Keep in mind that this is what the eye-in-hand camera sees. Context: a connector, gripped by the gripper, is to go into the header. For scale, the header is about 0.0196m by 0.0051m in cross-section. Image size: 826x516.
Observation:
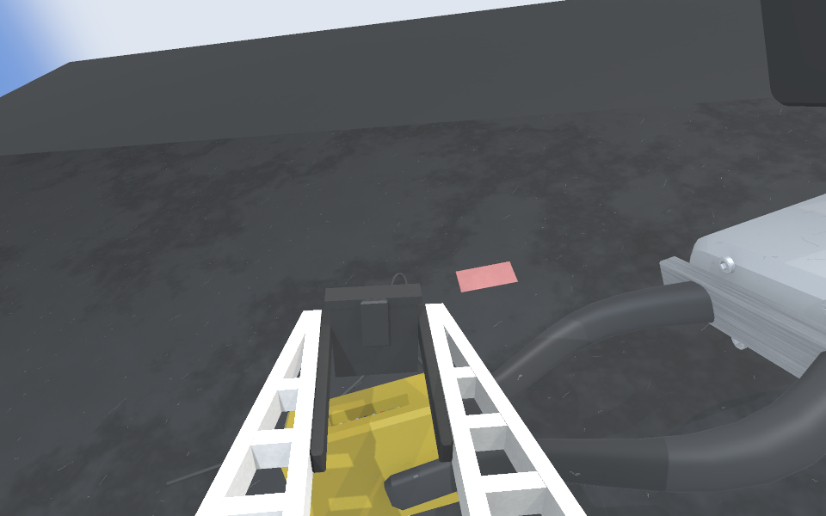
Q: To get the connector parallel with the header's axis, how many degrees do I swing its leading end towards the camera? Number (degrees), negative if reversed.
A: 17
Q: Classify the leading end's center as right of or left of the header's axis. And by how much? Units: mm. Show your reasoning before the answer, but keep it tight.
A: Leading end at (376, 368), header at (367, 410)
Gap along the axis ≈ 8.1 mm
Pushed straight in, it lands at (385, 398)
Its miss has a component of 20.7 px right
Scale that way ≈ 4.28 px/mm
Offset = 20.7 / 4.28 = 4.8 mm
Final answer: 4.8 mm right
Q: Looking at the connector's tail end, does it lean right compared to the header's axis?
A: yes
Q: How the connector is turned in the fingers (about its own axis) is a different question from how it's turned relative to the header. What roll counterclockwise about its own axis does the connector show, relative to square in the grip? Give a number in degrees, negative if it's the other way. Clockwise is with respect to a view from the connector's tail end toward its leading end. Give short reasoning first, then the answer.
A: Across its leading end, its midline runs from (335, 371) to (416, 366)
Square in the fingers, that would run from (335, 371) to (416, 366)
So it's rolled about 0°
Final answer: 0
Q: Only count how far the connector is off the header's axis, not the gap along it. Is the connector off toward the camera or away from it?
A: away
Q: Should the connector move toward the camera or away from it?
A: toward
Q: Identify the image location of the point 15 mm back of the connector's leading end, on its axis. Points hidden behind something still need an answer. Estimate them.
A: (374, 317)
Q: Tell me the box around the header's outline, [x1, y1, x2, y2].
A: [326, 393, 409, 427]
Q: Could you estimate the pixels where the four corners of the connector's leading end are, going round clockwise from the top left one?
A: (336, 365), (415, 359), (417, 372), (335, 378)
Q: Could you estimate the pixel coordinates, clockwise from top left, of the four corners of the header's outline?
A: (327, 415), (407, 393), (409, 404), (326, 427)
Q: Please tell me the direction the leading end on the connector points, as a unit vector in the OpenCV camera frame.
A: [0.00, 0.86, 0.50]
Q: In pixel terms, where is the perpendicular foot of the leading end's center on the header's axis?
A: (358, 380)
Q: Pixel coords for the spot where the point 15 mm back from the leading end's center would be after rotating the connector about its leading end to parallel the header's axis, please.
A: (358, 311)
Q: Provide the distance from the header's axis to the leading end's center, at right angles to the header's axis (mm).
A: 5.4
